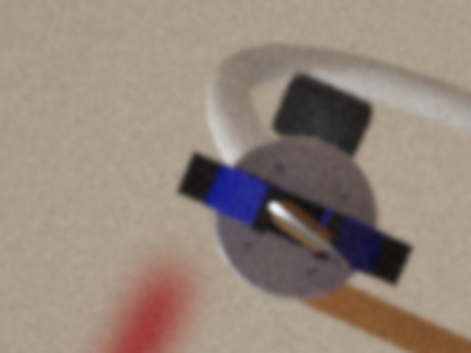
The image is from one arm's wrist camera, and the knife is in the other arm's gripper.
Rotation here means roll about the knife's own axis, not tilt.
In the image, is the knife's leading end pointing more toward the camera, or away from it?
Toward
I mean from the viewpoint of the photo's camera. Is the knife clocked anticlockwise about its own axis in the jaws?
No
